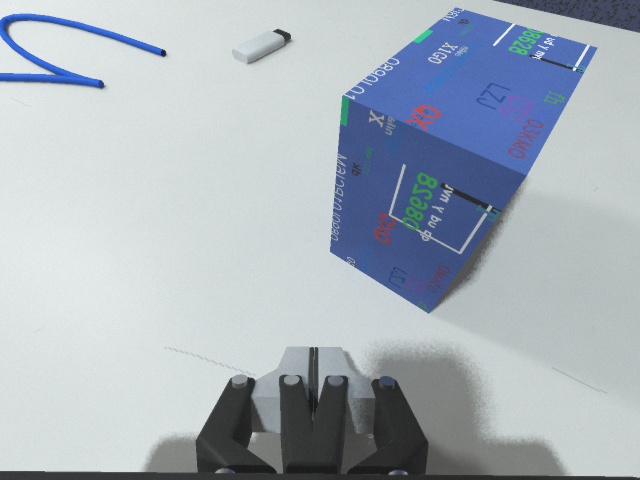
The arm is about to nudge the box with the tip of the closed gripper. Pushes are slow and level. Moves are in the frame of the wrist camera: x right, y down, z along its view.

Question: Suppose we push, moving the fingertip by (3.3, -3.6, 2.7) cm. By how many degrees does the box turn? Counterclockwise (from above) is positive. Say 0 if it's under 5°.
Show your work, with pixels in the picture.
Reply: The push goes from (313, 361) to (389, 258).
In the picture, it goes mostly up.
The center of mass is at (441, 166). Projected to the push's height, it's at (421, 214).
The push's line passes through the center of mass.
Pushing up, through the center of mass, slides it with almost no turn.
Answer: 0
